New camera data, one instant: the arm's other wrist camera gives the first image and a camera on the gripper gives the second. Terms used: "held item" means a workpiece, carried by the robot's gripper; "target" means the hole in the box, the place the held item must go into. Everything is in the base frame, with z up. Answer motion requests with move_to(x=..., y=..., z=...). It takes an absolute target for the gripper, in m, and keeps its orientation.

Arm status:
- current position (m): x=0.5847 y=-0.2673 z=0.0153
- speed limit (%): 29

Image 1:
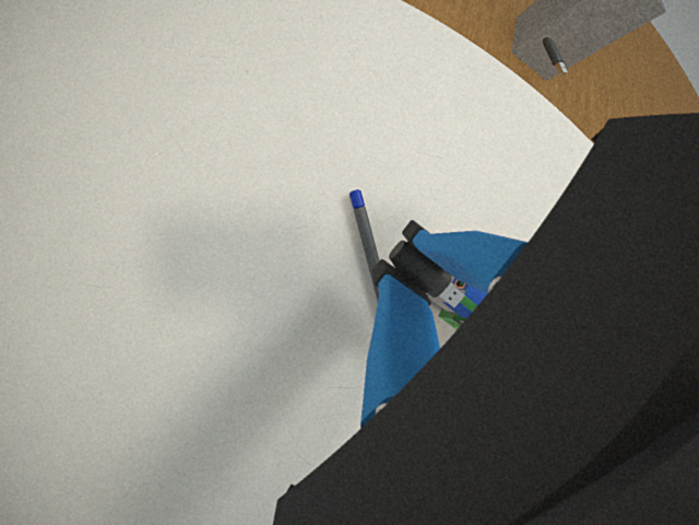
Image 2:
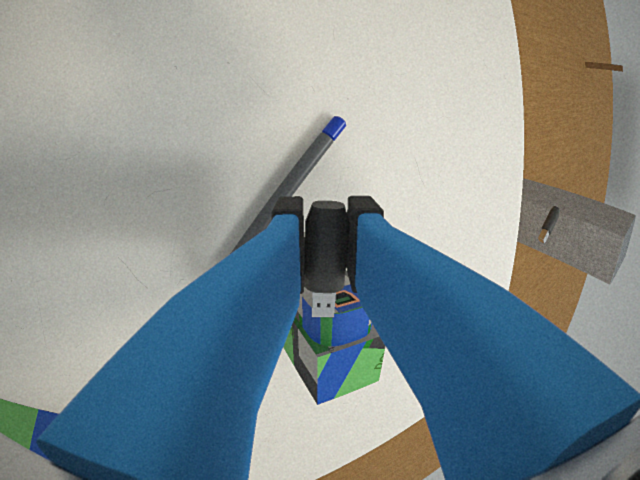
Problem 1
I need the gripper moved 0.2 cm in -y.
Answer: move_to(x=0.5847, y=-0.2693, z=0.0153)
